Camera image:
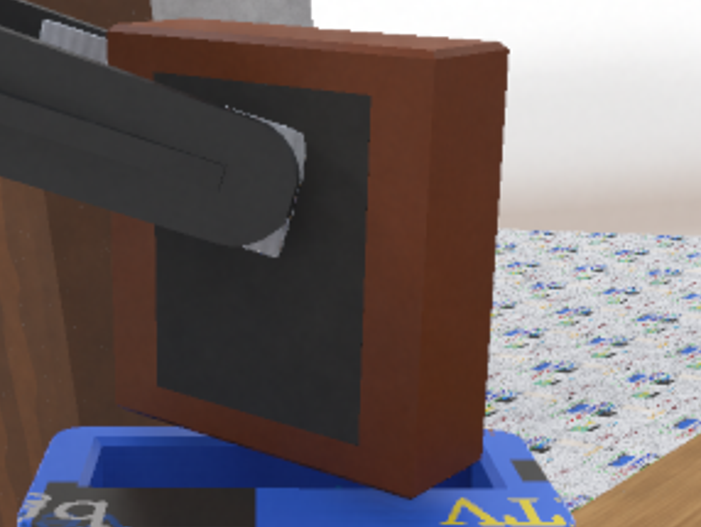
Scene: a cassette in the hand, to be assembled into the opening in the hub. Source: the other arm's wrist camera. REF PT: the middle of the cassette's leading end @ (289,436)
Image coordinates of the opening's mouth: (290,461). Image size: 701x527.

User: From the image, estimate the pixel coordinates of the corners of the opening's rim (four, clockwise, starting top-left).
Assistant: (101,438), (473,440), (498,486), (86,484)
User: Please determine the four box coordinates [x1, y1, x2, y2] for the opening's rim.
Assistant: [86, 438, 498, 486]
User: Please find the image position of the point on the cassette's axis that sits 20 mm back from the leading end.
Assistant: (292,281)
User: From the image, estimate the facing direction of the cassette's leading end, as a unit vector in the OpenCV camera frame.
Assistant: [-0.01, 0.95, 0.32]
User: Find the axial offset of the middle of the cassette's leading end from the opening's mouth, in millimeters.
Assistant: 3.4
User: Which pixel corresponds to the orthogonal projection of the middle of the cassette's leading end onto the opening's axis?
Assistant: (290,435)
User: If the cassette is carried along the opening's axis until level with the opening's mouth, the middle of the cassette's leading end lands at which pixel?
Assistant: (289,461)
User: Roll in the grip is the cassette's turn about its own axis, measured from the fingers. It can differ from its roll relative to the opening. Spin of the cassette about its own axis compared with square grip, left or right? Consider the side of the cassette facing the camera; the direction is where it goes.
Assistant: Left
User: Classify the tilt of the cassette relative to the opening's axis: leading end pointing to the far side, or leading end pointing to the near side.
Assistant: Far side
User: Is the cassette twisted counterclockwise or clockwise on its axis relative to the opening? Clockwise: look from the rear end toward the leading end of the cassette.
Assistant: Clockwise
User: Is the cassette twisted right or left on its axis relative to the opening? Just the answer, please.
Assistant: Left
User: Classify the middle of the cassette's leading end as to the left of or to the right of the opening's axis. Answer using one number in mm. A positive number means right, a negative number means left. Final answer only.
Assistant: -0.1
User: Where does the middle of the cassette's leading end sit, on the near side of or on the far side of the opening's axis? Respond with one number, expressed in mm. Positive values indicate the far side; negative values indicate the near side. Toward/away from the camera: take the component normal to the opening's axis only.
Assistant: -0.2
